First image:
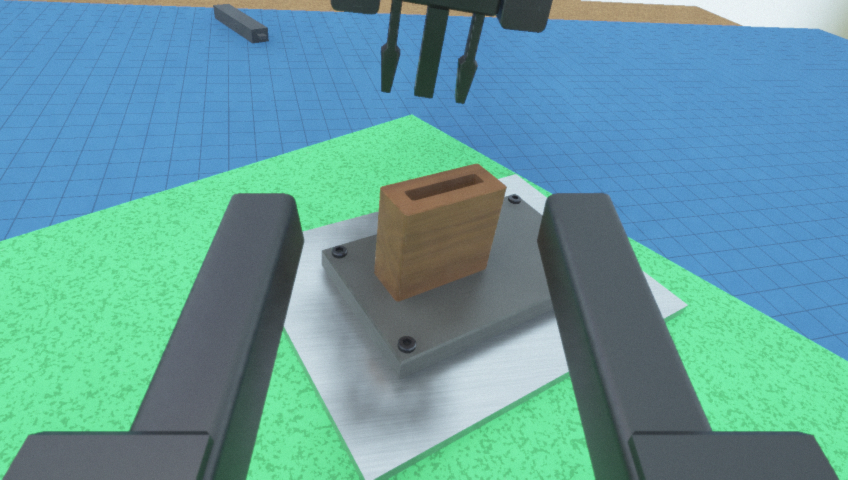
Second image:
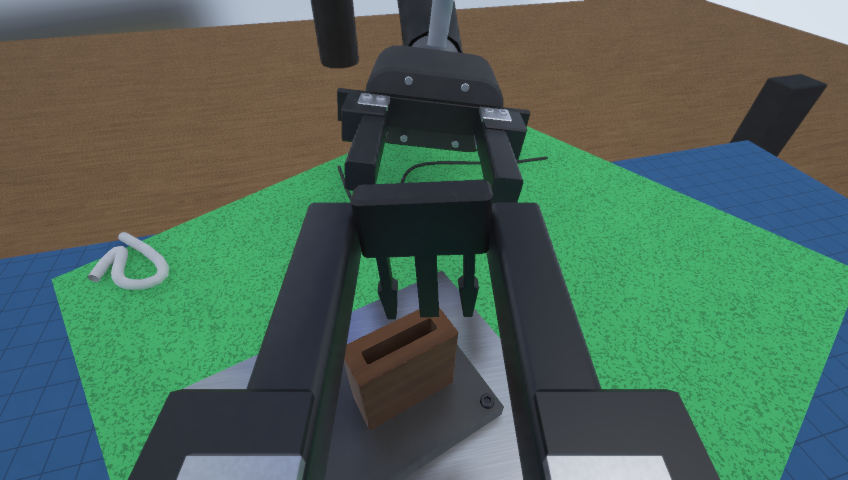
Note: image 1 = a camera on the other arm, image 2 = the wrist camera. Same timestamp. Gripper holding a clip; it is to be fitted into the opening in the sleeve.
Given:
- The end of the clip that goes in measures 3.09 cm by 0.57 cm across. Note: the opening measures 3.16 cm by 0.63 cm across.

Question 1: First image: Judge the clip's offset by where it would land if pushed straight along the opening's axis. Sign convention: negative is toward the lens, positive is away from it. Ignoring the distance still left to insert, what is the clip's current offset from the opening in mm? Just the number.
6.8
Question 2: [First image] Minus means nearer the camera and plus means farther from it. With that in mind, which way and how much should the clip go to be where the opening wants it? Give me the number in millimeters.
-6.8 mm
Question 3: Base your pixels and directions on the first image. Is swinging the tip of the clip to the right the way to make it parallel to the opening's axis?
Yes
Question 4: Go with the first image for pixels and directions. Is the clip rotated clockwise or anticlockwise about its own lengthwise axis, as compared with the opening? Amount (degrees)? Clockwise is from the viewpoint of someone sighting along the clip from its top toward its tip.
Clockwise, 31°
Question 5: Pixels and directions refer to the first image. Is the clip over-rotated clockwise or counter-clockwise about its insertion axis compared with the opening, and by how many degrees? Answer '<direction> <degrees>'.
clockwise 31
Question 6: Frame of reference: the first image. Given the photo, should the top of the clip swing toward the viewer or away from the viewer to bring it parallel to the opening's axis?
Away
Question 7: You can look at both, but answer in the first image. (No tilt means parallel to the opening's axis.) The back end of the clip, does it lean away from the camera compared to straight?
No
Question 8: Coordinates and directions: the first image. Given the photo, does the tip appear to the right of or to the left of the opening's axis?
Left
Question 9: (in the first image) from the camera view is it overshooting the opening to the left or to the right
to the left
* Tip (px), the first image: (423, 94)
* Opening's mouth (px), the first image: (445, 186)
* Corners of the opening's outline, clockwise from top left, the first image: (403, 191), (474, 173), (485, 181), (412, 201)
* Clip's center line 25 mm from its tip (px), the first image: (436, 16)
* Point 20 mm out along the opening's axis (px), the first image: (453, 136)
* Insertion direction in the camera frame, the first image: [-0.11, 0.77, 0.63]
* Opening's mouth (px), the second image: (400, 340)
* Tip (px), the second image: (429, 311)
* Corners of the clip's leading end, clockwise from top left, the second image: (388, 305), (471, 303), (472, 316), (386, 319)
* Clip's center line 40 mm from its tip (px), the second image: (423, 215)
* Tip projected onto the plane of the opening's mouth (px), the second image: (428, 358)
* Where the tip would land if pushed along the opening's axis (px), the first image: (413, 172)
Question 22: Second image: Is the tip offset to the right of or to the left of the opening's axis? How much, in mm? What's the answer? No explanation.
Right, 10.8 mm
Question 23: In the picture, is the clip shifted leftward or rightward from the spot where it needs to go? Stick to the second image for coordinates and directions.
It's shifted rightward.
